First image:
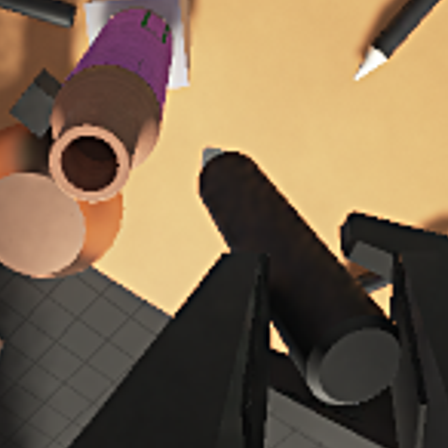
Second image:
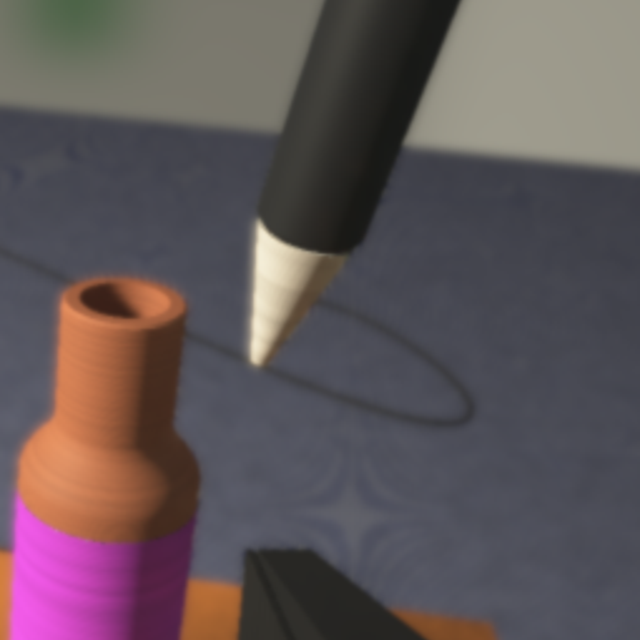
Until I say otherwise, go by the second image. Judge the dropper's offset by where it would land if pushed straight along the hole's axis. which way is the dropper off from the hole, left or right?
right

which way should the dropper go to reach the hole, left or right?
left

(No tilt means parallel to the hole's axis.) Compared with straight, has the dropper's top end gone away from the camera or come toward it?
Toward

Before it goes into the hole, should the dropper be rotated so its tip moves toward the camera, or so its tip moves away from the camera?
It should be rotated so its tip moves toward the camera.

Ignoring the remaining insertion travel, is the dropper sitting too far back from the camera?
No.

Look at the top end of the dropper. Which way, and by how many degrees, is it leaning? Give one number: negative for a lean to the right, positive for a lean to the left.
-9°
